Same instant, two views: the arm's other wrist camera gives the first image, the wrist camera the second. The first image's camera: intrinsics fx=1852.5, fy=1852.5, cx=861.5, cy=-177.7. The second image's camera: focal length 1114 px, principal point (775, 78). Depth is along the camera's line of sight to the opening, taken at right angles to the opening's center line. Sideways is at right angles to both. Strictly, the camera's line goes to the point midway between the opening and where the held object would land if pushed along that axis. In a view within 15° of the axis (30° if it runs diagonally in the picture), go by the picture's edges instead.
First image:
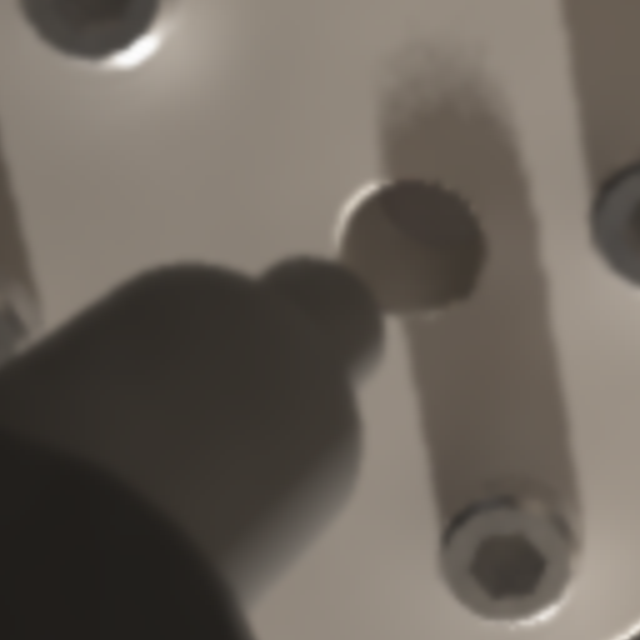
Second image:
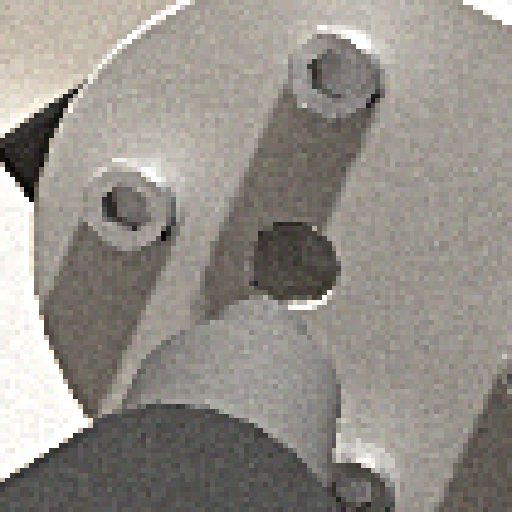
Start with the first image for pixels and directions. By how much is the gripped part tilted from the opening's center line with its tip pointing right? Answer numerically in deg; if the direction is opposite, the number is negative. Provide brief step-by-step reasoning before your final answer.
Tip at (320, 324)
10 mm back along its center line: (178, 446)
If it were straight, that would be at (249, 451)
The difference has a component of 65.4 px left
At about 27.66 px/mm, that's 65.4 / 27.66 = 2.4 mm
Its back end leans asin(2.4 / 10) = 14° that way, so its tip points right
Final answer: 14

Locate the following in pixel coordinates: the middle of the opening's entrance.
(411, 248)

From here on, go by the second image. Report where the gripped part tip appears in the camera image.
(259, 337)

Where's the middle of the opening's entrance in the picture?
(293, 265)

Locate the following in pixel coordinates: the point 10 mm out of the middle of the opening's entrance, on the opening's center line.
(234, 319)

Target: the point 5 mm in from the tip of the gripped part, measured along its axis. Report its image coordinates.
(245, 380)

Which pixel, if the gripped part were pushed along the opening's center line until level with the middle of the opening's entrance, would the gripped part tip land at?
(309, 286)

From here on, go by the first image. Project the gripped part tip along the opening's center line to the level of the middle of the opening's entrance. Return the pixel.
(370, 233)
